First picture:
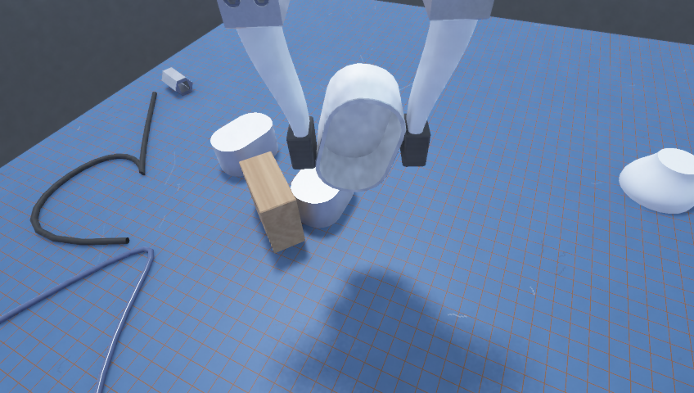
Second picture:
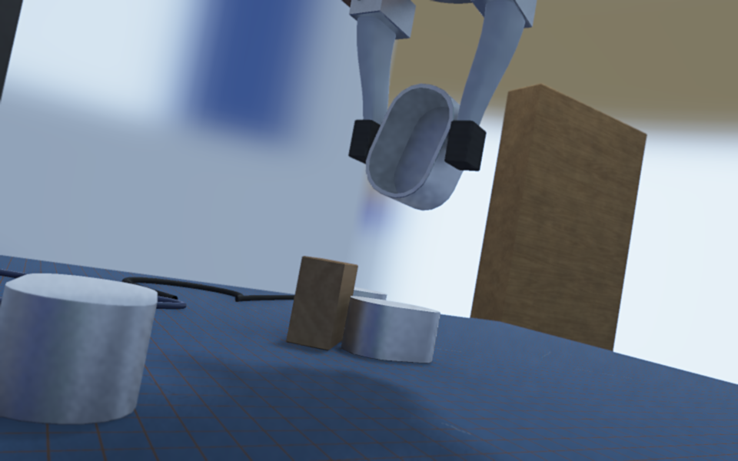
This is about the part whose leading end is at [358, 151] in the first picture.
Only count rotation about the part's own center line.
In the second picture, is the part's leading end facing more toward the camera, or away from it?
Toward

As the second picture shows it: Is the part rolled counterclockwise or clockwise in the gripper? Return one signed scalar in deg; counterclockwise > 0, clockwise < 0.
-16

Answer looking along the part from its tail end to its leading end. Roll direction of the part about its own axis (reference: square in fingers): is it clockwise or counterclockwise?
Counterclockwise
